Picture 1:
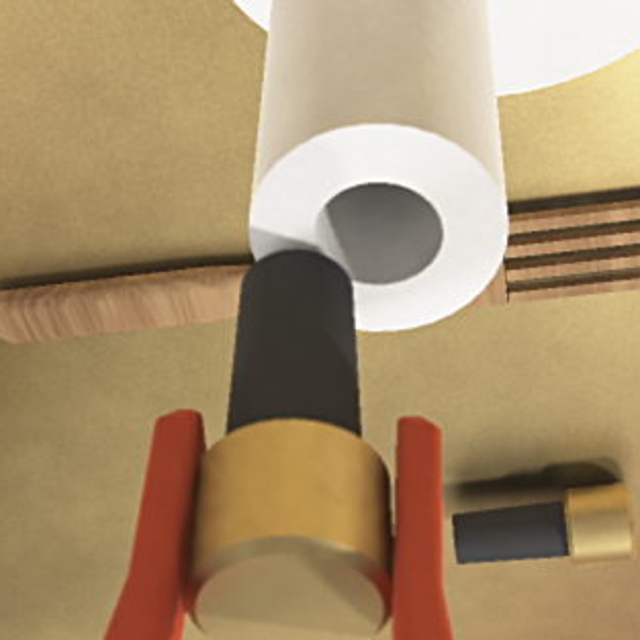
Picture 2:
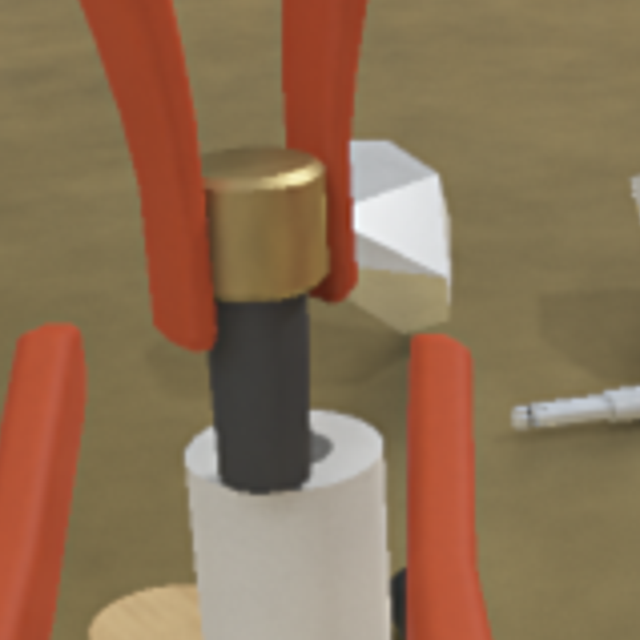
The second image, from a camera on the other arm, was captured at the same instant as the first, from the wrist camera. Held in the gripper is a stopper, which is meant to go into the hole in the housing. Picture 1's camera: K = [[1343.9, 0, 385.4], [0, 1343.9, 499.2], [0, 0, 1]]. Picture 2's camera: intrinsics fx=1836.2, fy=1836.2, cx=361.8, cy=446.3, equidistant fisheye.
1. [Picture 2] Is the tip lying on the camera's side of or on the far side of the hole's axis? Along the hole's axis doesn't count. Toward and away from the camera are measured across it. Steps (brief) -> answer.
Picture 2: tip at [265, 475], hole at [283, 449]
Picture 1: tip at [297, 293], hole at [378, 235]
Let g be the gap along the axis, d the offset away from picture 2's camera, and s the offset to the right in picture 2
s ≈ -2.5 mm
In picture 2 it looks -2.9 mm out along the axis: 0.91 g + 0.41 d = -2.9
In picture 1 it looks 5.6 mm out along the axis: 0.63 g - 0.62 d + 0.47 s = 5.6
Solving: g = 1.2 mm, d = -9.7 mm
So: camera's side
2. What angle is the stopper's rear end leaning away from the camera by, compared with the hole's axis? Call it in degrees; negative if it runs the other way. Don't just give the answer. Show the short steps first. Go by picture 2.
If it were straight, the stopper would be seen about 65° from end-on
It's seen about 66° from end-on
Its rear end leans 66 - 65 = 1° away from the camera, so its tip points towards the camera
So: 1
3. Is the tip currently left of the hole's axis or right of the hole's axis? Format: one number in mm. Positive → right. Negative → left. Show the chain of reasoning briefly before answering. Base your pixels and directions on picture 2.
Tip at [265, 475], hole at [283, 449]
Gap along the axis ≈ 1.2 mm
Pushed straight in, it lands at [265, 484]
Its miss has a component of 20.4 px left
Scale that way ≈ 8.28 px/mm
Offset = 20.4 / 8.28 = 2.5 mm
So: -2.5
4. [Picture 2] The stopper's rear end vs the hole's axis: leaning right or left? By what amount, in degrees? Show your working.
Tip at [265, 475]
30 mm back along its center line: [251, 230]
If it were straight, that would be at [247, 232]
The difference has a component of 4.1 px right
At about 8.92 px/mm, that's 4.1 / 8.92 = 0.5 mm
Its rear end leans asin(0.5 / 30) = 1° that way, so its tip points left
So: right, 1°
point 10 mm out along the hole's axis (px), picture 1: [378, 307]
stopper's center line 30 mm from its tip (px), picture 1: [291, 534]
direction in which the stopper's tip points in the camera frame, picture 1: [-0.03, -0.76, 0.65]
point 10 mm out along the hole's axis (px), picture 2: [278, 373]
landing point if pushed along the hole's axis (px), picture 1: [297, 285]
